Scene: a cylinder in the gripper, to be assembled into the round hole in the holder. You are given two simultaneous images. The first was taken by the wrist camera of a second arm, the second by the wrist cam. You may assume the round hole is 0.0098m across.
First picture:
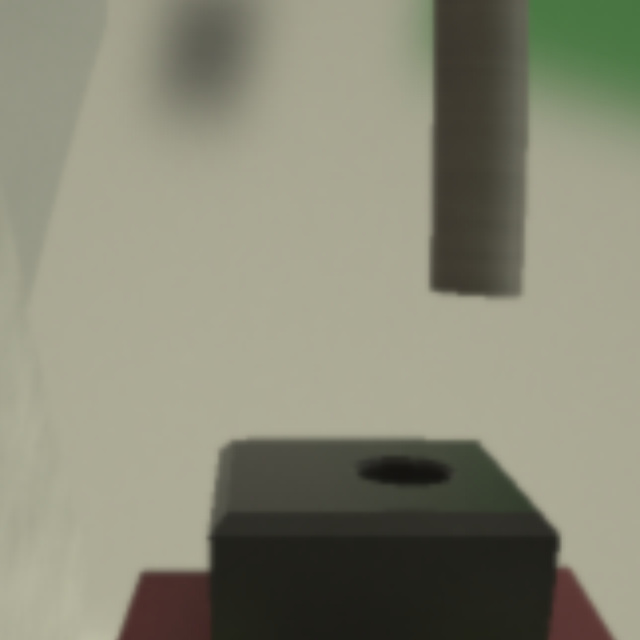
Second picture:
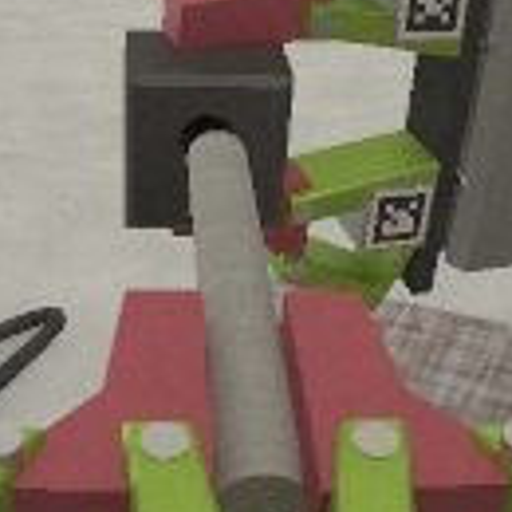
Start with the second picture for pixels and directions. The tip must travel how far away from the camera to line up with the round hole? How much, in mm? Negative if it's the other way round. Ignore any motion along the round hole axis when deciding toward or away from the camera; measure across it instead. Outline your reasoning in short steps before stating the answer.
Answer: The second picture: tip at (216, 157), round hole at (207, 142)
The first picture: tip at (475, 292), round hole at (404, 470)
Let g be the gap along the axis, d the offset away from the second picture's camera, and s the offset to the right in the second picture
s ≈ 1.3 mm
In the second picture it looks 2.7 mm out along the axis: 0.45 g + 0.89 d - 0.01 s = 2.7
In the first picture it looks 18.4 mm out along the axis: 0.96 g - 0.09 d - 0.26 s = 18.4
Solving: g = 18.9 mm, d = -6.5 mm
=> 6.5
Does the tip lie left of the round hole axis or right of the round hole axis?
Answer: Right
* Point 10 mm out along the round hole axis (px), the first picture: (407, 376)
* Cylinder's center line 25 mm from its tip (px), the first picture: (481, 49)
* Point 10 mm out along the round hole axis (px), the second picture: (210, 167)
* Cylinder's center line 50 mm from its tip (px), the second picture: (242, 358)
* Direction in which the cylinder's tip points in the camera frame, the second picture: [-0.01, -0.59, 0.80]
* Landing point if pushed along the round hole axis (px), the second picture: (210, 108)
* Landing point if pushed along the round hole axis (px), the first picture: (466, 471)
